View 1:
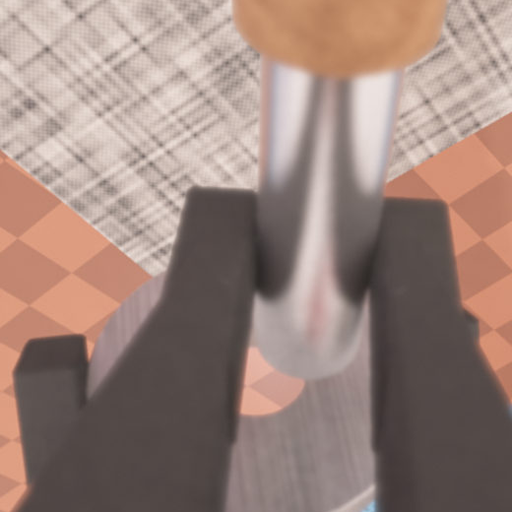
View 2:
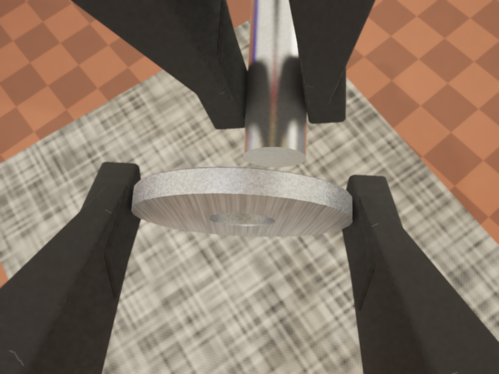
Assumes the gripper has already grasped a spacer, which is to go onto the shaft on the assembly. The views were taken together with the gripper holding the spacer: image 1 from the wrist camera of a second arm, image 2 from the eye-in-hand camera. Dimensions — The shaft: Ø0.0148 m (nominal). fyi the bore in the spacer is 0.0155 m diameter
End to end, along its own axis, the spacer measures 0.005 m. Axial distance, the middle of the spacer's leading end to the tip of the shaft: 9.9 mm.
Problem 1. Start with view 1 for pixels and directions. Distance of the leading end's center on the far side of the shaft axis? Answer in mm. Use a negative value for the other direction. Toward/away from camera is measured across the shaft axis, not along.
0
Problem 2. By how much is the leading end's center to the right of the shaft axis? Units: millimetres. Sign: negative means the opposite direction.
-7
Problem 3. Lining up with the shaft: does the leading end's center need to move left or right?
Right
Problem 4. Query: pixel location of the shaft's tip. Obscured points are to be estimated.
[307, 335]
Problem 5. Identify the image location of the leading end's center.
[255, 370]
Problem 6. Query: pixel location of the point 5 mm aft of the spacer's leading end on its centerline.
[255, 388]
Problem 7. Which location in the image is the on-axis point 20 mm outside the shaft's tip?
[300, 410]
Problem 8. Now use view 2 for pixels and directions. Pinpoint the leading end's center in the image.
[242, 198]
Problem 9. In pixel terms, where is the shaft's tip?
[274, 157]
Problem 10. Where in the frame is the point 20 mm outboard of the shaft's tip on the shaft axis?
[271, 242]
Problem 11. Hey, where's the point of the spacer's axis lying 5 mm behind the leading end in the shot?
[241, 219]
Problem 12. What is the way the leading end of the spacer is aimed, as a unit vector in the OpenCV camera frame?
[0.05, -0.96, 0.26]
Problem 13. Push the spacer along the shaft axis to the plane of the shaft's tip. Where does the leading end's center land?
[245, 158]
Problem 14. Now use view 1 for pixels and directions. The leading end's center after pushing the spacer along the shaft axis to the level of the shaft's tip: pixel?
[256, 330]
